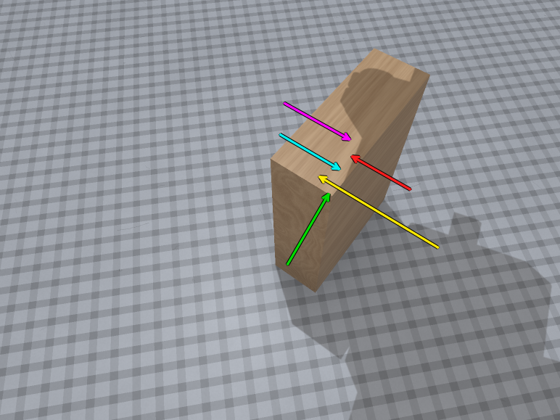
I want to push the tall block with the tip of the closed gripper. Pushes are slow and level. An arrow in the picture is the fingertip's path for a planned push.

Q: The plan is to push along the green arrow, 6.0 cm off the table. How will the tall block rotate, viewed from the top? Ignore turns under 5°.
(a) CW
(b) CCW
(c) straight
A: c
